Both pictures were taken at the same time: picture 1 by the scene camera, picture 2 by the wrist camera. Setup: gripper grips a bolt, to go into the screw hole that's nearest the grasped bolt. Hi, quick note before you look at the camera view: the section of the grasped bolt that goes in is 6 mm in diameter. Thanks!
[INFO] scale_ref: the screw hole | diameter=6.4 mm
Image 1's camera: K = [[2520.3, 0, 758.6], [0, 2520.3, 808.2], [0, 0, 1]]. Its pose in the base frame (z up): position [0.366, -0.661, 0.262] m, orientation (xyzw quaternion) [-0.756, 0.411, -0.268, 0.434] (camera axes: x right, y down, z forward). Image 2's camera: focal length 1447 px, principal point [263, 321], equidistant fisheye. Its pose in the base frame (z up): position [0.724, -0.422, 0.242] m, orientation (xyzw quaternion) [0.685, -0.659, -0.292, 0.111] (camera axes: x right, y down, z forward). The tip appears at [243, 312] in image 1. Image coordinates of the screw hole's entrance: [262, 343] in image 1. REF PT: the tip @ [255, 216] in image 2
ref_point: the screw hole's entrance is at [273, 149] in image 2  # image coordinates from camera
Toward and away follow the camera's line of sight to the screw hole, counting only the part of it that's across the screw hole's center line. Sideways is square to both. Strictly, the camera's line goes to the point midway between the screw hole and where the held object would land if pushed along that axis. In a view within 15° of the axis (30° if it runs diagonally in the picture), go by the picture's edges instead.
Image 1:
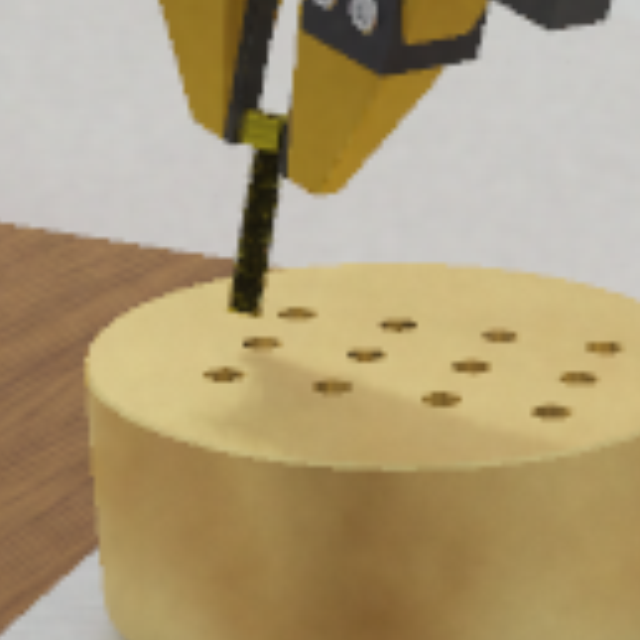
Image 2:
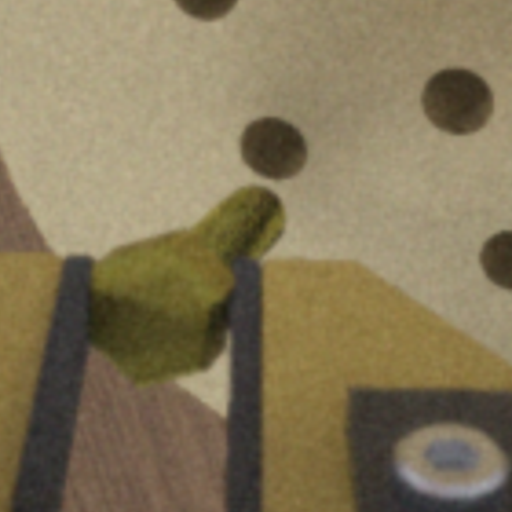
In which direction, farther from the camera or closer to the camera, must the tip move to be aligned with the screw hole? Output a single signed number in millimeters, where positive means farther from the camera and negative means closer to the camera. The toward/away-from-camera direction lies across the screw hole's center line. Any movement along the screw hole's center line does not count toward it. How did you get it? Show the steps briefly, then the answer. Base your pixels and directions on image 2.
Image 2: tip at [255, 216], screw hole at [273, 149]
Image 1: tip at [243, 312], screw hole at [262, 343]
Let g be the gap along the axis, d the offset away from image 2's camera, and s the offset to the right in image 2
s ≈ 1.5 mm
In image 2 it looks 5.9 mm out along the axis: 0.5 g + 0.86 d - 0.01 s = 5.9
In image 1 it looks 4.9 mm out along the axis: 0.95 g - 0.11 d - 0.3 s = 4.9
Solving: g = 6.0 mm, d = 3.4 mm
Answer: -3.4
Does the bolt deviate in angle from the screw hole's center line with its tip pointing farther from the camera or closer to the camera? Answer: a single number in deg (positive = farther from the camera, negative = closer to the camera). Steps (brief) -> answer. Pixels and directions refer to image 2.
If it were straight, the bolt would be seen about 33° from end-on
It's seen about 19° from end-on
Its tail end leans 33 - 19 = 14° closer to the camera, so its tip points farther from the camera
Answer: 14
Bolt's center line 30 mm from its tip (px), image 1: [273, 123]
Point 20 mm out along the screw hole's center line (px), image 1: [256, 222]
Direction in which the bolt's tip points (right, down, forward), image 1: [-0.21, 0.94, 0.27]
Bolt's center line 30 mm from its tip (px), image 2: [154, 313]
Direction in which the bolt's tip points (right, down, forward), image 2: [0.23, -0.29, 0.93]
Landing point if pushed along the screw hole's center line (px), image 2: [272, 184]
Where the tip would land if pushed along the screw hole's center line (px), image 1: [245, 348]
